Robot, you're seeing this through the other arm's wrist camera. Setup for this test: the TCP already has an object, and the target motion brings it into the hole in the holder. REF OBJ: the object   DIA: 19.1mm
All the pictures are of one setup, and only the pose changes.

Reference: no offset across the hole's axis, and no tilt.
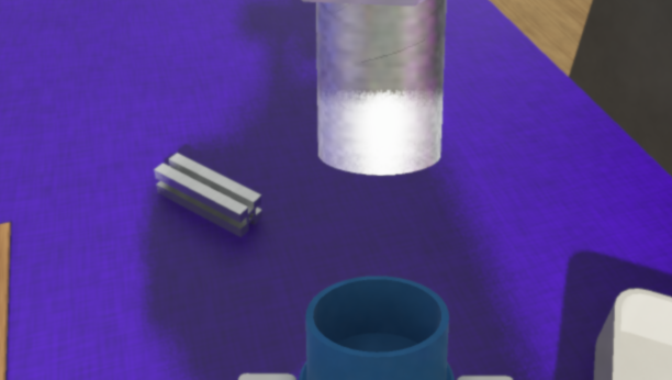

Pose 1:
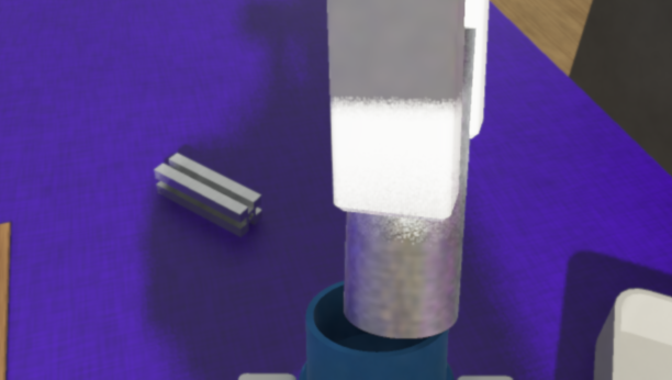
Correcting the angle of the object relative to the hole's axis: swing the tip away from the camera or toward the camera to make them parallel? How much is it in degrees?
Away, 6 degrees

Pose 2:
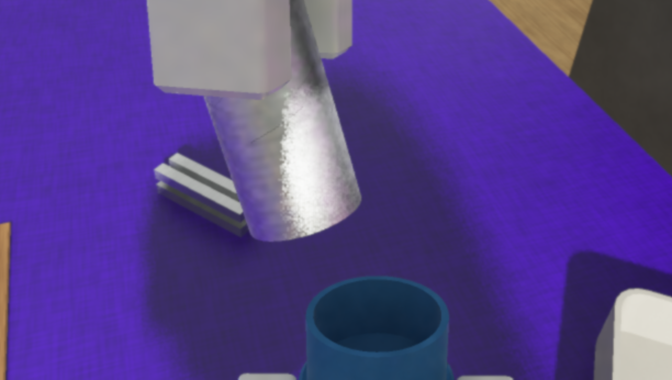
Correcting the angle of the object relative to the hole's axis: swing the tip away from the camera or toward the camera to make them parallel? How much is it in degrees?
Away, 3 degrees

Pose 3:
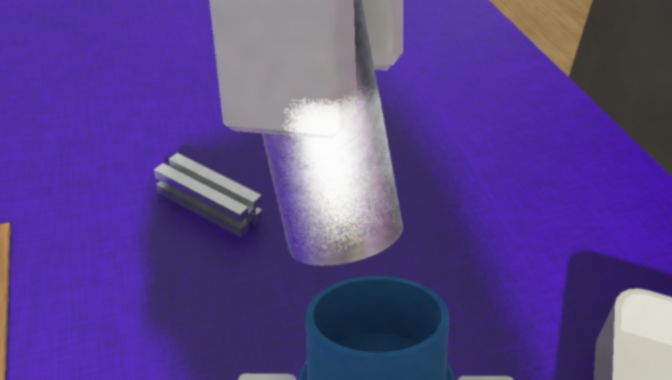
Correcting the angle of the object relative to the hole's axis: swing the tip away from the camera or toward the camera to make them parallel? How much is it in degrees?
Away, 1 degree

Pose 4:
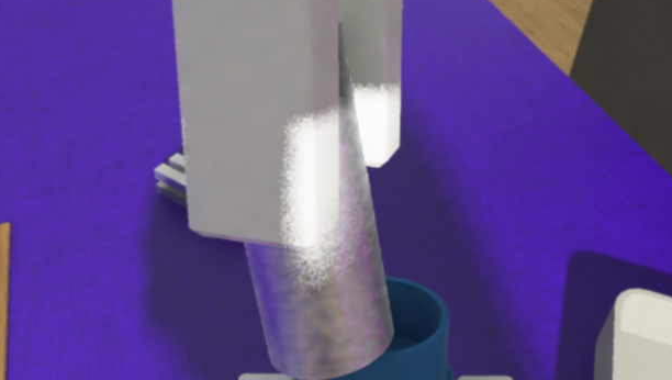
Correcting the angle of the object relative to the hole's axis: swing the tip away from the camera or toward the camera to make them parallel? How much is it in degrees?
Away, 2 degrees

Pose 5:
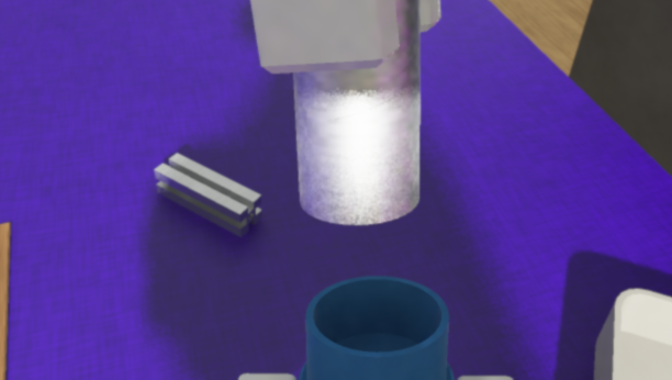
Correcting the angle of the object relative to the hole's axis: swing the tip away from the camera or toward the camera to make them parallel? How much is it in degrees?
Toward, 1 degree
